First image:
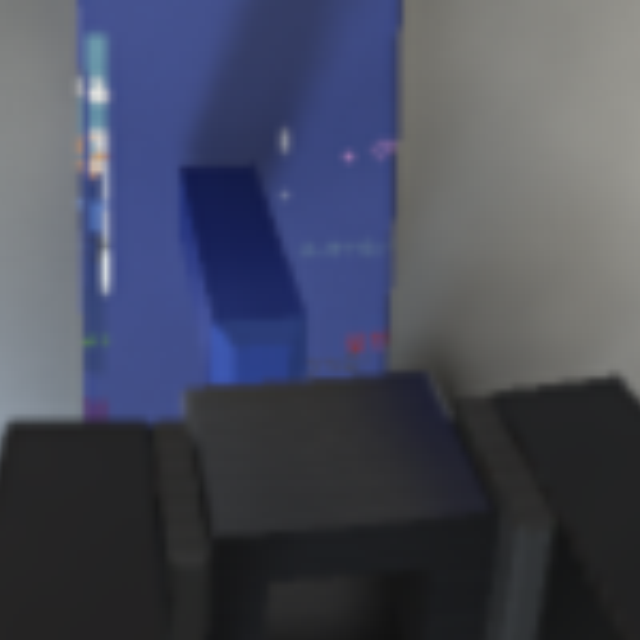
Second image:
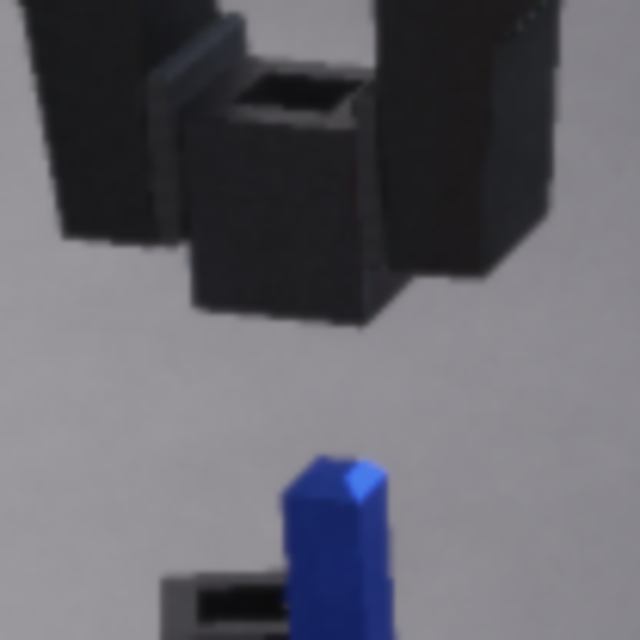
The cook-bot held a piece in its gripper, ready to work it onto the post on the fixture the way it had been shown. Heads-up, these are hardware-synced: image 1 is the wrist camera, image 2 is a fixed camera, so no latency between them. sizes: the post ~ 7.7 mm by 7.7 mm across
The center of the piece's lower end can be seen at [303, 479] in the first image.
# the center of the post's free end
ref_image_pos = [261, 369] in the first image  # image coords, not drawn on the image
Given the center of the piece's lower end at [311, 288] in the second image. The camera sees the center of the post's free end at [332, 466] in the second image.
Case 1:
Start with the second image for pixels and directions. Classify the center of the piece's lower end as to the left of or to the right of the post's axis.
left
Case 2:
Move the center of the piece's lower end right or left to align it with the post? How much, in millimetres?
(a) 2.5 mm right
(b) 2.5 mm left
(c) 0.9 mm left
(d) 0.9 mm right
d
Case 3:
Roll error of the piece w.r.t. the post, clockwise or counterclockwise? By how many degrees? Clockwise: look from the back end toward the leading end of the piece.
0.0°
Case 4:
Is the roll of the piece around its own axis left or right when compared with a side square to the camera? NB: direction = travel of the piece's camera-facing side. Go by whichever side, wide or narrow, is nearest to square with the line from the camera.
left
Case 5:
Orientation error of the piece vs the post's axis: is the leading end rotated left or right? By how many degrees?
0.0°
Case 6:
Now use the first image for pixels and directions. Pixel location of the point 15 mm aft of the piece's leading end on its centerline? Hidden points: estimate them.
[337, 603]
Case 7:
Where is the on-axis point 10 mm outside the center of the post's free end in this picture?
[277, 431]
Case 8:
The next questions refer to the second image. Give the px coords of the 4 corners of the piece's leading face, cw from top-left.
[189, 311], [257, 249], [430, 266], [367, 329]
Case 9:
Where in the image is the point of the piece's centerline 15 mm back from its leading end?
[301, 130]
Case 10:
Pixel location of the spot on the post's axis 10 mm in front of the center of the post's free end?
[325, 366]
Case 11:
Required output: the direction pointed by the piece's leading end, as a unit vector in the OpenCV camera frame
[-0.02, 0.86, 0.51]
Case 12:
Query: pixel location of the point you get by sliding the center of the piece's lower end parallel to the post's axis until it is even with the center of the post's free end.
[322, 467]
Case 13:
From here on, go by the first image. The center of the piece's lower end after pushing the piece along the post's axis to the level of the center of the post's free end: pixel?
[271, 365]
